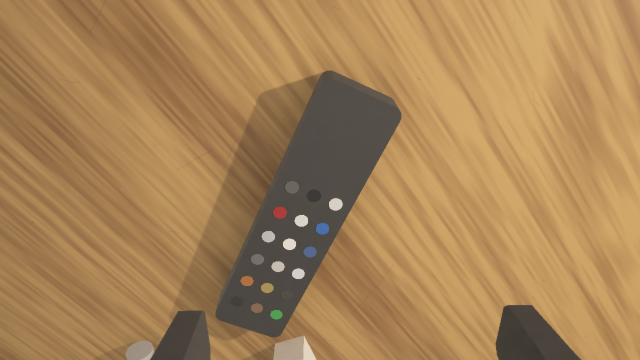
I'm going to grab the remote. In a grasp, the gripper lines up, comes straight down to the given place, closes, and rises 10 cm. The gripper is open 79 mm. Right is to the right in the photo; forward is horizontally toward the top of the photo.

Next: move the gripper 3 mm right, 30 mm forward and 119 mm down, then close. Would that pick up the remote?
Yes
